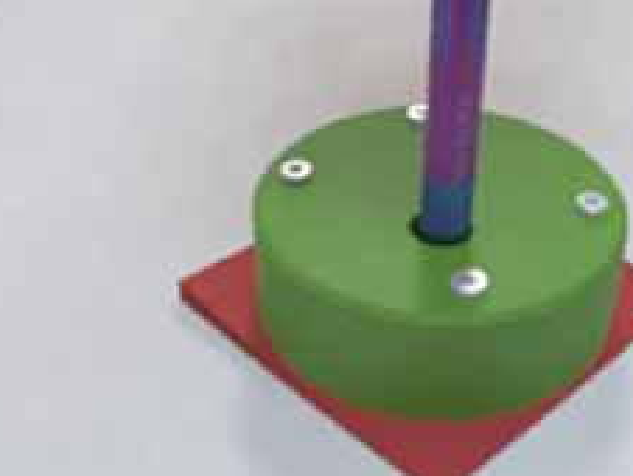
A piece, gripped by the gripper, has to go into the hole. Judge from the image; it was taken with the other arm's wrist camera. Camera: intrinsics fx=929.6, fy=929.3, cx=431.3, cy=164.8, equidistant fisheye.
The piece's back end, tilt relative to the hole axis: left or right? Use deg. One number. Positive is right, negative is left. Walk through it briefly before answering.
Leading end at (445, 226)
30 mm back along its center line: (455, 77)
If it were straight, that would be at (454, 77)
The difference has a component of 1.6 px right
At about 6.12 px/mm, that's 1.6 / 6.12 = 0.3 mm
Its back end leans asin(0.3 / 30) = 1° that way, so its leading end points left
Answer: 1
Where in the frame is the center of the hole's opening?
(441, 227)
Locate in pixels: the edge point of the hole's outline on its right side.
(474, 229)
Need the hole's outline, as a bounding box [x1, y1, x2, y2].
[408, 208, 474, 247]
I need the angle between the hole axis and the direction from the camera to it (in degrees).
54
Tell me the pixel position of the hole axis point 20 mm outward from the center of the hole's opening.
(446, 132)
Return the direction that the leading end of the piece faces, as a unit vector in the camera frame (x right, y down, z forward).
[-0.05, 0.85, 0.53]
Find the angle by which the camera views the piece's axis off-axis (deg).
54
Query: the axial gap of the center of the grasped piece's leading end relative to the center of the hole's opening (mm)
1.1
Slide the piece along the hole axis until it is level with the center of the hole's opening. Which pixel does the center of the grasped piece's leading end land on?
(445, 231)
